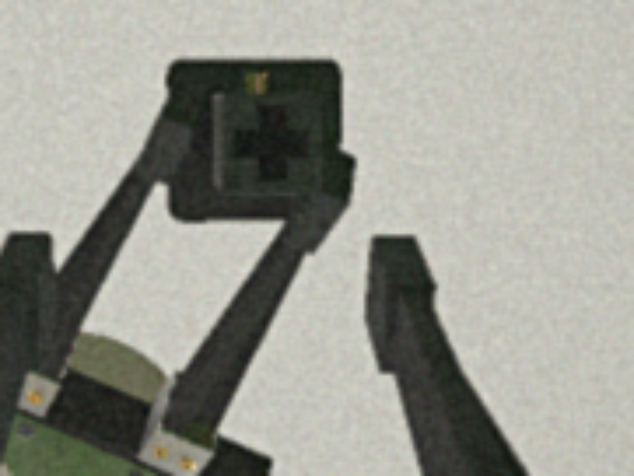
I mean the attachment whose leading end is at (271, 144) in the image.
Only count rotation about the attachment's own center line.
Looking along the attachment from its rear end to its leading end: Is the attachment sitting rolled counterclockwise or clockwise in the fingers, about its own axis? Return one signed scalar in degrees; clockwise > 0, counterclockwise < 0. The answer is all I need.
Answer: 26
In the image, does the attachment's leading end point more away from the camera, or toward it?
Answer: Toward
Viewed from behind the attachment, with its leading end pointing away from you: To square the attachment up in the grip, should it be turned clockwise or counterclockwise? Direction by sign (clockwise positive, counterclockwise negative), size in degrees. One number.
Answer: -26
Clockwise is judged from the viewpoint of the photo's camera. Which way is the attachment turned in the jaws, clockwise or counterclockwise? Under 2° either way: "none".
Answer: Counterclockwise
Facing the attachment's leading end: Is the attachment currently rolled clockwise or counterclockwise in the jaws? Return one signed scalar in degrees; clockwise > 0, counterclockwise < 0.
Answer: -26
